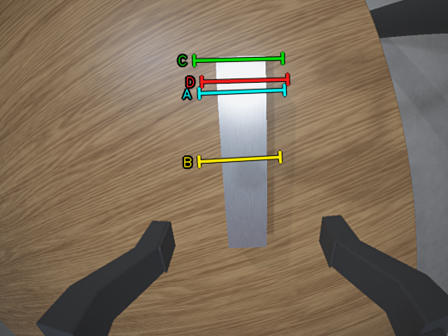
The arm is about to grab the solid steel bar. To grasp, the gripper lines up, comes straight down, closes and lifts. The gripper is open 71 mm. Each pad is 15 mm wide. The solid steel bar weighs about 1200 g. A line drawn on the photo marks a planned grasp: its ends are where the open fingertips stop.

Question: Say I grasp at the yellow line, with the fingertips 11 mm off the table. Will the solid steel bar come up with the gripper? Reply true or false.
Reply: true
